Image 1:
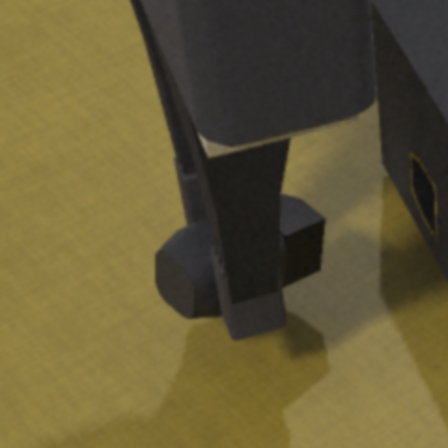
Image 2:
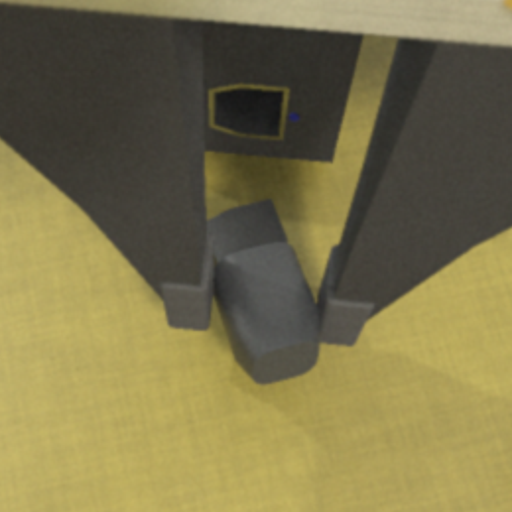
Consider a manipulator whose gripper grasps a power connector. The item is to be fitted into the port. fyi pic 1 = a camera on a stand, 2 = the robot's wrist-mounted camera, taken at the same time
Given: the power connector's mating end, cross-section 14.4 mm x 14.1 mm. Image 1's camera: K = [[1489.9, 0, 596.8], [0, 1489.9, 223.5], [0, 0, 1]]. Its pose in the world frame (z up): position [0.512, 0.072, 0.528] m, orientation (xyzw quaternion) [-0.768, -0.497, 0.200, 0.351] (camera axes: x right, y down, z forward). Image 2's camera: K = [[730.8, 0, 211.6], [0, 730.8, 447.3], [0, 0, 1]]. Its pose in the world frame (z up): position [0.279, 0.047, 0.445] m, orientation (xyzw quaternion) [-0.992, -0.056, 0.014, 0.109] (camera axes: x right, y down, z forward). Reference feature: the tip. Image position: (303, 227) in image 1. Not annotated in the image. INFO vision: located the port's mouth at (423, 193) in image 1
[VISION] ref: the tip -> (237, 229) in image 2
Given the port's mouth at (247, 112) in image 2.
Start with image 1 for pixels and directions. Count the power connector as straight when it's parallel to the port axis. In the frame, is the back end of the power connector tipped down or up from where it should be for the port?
down
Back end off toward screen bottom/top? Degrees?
Toward screen bottom, 7°
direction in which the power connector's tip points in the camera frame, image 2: [-0.27, -0.89, 0.38]
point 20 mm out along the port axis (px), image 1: (337, 216)
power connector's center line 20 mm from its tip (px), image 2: (265, 308)
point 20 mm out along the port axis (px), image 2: (237, 195)
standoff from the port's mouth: 28.0 mm
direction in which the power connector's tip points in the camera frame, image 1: [0.65, -0.34, 0.67]
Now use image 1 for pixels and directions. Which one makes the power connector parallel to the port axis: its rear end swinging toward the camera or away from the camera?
away
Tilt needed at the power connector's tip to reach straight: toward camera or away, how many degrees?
Toward, 23°
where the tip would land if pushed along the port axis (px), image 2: (251, 111)
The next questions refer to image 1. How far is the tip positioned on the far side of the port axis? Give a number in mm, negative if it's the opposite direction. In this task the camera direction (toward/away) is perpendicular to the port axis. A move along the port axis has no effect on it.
-0.7
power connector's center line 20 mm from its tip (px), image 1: (227, 261)
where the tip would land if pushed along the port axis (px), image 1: (425, 194)
